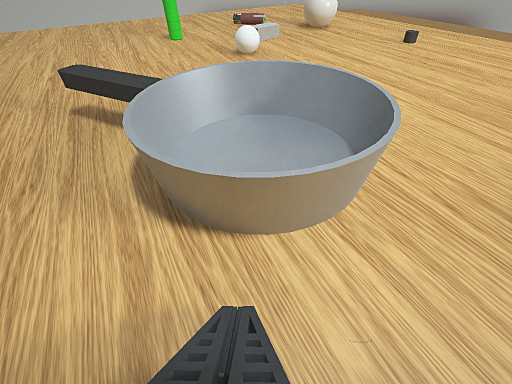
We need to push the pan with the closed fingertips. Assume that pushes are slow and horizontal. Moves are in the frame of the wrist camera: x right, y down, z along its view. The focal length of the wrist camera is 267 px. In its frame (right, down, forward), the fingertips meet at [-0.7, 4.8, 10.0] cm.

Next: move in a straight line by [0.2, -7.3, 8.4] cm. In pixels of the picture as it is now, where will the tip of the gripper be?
[249, 154]

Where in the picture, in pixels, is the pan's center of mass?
[251, 138]

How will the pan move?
It slides along with almost no turn.
